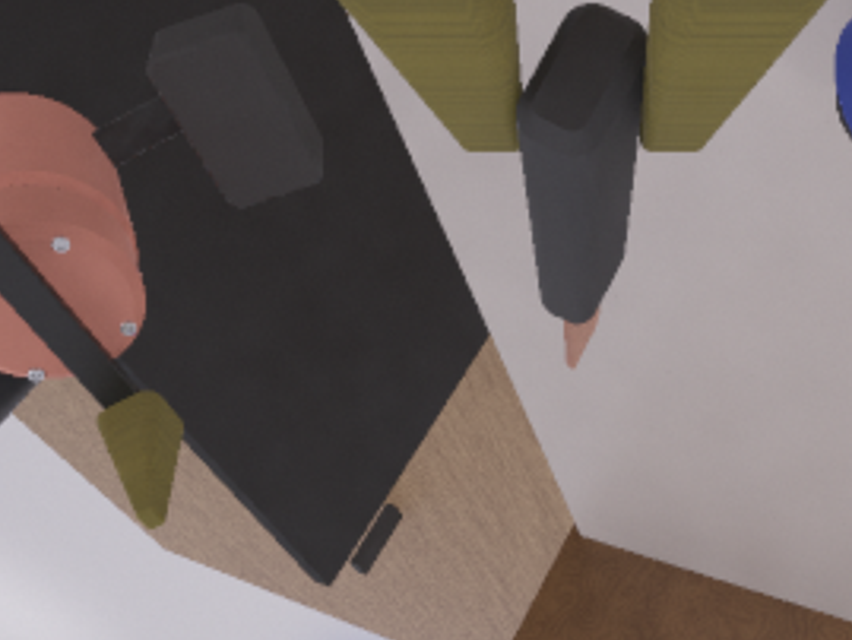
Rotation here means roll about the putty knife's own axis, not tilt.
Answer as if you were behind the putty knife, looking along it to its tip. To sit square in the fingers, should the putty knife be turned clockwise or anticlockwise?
anticlockwise
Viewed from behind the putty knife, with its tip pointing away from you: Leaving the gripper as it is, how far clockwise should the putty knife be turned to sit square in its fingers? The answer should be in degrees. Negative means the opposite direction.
-27
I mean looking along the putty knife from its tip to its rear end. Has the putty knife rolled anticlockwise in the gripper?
yes
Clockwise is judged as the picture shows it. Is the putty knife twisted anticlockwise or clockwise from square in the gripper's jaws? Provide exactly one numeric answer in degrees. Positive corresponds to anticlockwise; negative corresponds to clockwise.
-27
